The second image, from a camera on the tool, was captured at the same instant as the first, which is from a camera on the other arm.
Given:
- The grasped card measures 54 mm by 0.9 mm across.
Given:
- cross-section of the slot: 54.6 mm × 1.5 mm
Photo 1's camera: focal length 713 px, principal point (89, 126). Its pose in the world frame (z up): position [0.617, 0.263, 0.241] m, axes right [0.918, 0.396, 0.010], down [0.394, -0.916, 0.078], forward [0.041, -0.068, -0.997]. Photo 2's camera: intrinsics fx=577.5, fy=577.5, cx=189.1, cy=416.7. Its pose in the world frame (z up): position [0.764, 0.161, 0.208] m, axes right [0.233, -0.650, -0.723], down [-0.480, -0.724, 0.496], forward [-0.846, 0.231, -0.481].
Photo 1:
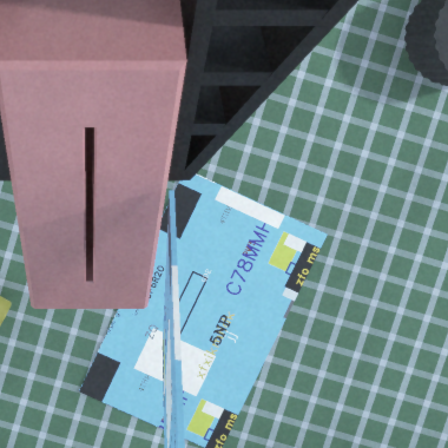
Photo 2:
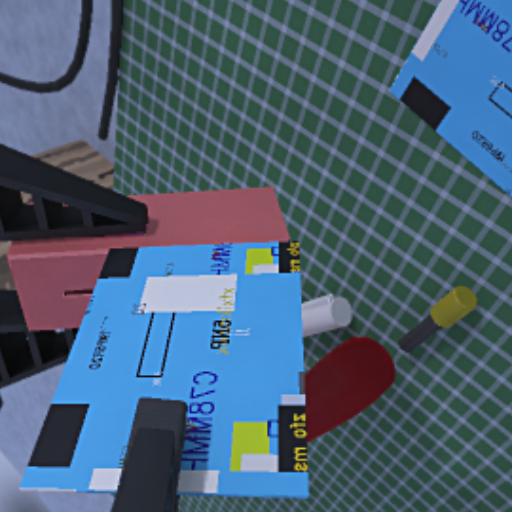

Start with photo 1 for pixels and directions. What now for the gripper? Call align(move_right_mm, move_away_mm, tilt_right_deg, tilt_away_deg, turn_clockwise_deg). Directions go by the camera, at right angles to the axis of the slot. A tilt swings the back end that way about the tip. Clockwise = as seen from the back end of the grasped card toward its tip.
align(-14.4, -16.9, 3, 8, 3)
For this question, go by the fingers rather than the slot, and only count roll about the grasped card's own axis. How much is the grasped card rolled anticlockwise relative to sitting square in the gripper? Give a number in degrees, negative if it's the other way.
8
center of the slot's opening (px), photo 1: (89, 218)
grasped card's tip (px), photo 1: (167, 278)
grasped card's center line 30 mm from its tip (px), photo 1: (171, 430)
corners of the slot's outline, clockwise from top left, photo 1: (84, 131), (94, 131), (93, 281), (86, 281)
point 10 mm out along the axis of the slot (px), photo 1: (89, 267)
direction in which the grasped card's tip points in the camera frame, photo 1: [0.05, -0.70, 0.71]
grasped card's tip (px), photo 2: (202, 245)
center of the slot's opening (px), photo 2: (151, 288)
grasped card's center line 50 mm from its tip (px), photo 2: (181, 363)
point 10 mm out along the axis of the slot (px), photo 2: (151, 306)
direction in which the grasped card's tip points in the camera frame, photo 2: [0.11, -0.73, 0.68]
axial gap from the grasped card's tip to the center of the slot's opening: 4.4 mm
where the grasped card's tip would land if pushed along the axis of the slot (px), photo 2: (201, 238)
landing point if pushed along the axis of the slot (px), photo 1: (166, 258)
